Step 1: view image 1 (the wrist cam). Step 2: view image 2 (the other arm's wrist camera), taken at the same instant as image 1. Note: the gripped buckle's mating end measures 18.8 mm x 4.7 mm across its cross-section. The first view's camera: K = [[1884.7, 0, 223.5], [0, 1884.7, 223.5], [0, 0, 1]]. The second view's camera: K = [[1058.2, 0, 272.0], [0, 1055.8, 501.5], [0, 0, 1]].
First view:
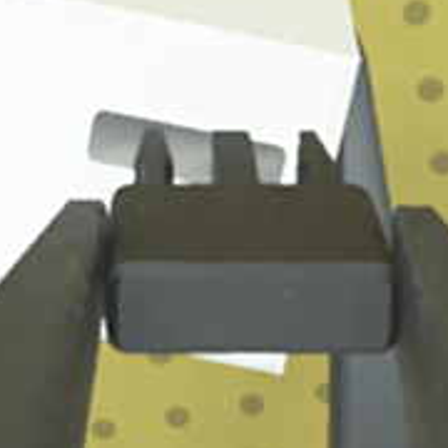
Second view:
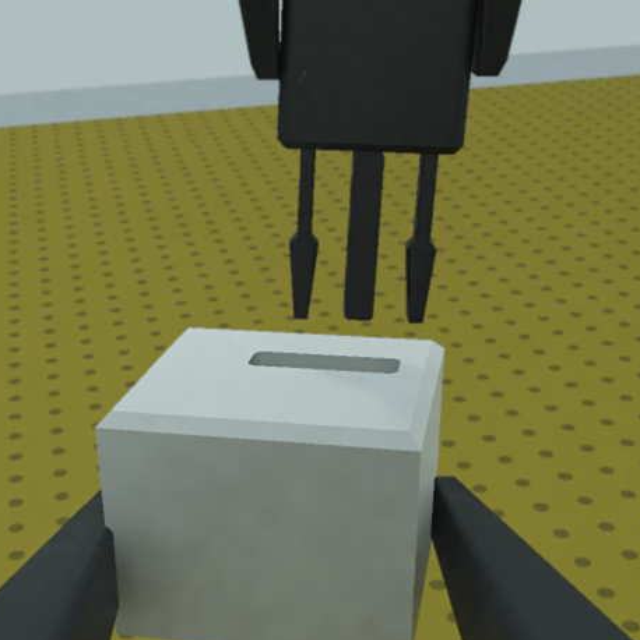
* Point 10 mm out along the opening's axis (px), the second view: (324, 288)
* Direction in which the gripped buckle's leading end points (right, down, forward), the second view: [-0.03, 0.91, 0.41]

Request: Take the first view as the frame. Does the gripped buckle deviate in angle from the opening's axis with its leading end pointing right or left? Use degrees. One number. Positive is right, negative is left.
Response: -3

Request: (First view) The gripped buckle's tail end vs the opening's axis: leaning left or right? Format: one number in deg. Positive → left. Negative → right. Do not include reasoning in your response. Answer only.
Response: -3
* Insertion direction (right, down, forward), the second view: [0.02, 0.89, 0.46]
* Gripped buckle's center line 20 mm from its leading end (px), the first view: (239, 216)

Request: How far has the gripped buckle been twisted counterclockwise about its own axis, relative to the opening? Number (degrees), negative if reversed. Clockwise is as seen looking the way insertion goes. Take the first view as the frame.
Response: 11

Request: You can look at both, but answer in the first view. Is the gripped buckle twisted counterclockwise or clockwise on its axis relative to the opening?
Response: Counterclockwise

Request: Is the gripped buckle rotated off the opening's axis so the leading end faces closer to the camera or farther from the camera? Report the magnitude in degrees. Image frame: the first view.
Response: 3° farther

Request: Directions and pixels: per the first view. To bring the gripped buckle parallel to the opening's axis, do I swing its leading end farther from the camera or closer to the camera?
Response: Closer
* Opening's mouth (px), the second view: (324, 362)
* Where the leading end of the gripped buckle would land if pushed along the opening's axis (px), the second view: (356, 356)
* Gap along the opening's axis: 5 mm
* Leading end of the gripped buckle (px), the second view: (357, 316)
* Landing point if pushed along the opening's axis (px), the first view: (230, 133)
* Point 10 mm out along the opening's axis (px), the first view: (183, 188)

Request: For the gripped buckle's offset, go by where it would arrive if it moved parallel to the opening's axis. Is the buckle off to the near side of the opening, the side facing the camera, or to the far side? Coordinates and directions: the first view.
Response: near

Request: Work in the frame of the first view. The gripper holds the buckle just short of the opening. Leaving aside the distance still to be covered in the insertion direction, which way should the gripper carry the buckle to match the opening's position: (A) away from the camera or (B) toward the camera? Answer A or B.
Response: A

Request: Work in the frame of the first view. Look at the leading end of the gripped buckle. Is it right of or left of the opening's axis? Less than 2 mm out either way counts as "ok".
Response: Right

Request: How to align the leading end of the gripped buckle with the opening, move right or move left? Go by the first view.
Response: Left
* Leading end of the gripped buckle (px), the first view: (230, 151)
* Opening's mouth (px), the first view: (186, 153)
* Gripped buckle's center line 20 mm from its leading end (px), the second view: (368, 159)

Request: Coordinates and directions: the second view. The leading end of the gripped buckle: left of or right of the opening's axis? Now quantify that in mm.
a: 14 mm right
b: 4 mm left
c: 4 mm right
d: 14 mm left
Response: c

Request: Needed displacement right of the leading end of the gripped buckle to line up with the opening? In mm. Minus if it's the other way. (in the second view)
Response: -4
